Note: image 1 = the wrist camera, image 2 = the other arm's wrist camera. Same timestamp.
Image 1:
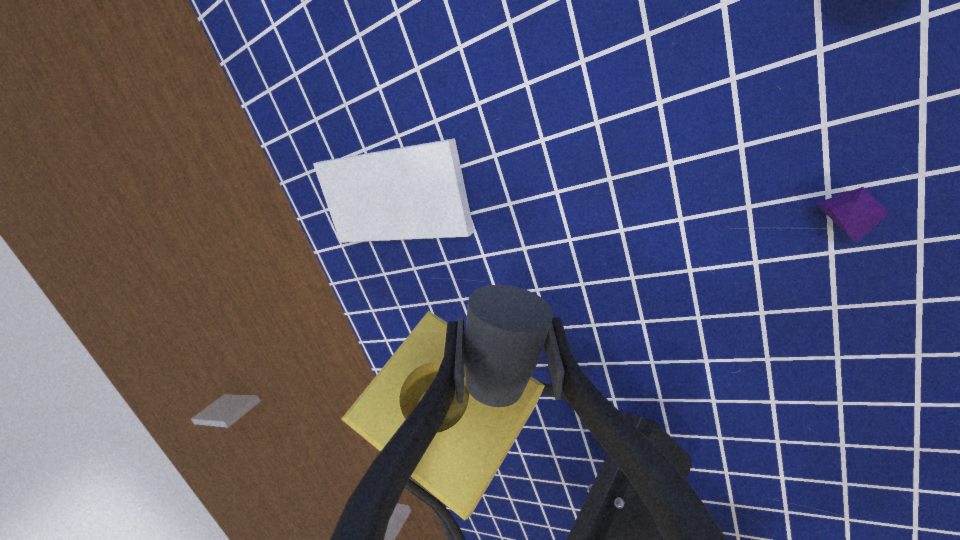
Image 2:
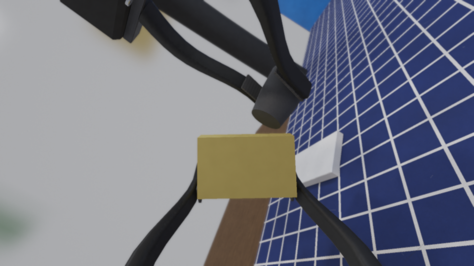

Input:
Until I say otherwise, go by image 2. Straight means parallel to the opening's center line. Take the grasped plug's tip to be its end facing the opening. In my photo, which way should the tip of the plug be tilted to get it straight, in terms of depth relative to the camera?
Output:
Away from the camera

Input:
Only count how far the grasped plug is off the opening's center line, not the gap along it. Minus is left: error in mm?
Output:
15.7 mm

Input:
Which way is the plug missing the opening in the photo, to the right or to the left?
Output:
It's missing it to the right.

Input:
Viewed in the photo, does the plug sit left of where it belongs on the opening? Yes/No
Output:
No

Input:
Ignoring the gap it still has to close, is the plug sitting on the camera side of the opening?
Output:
Yes

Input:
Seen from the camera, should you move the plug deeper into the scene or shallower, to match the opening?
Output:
Deeper

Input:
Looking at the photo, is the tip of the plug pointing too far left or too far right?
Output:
It's pointing too far left.

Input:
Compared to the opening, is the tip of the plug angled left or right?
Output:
Left.
